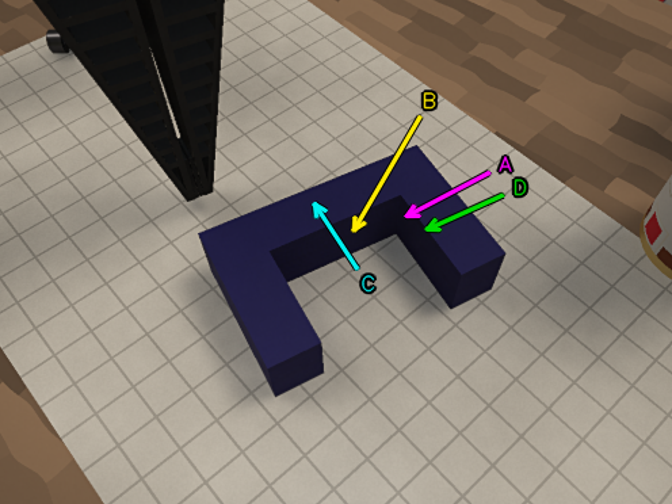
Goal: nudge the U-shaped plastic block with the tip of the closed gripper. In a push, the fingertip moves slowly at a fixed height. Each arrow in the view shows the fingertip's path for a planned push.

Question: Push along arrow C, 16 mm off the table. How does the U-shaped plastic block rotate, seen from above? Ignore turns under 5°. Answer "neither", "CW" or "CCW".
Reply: neither
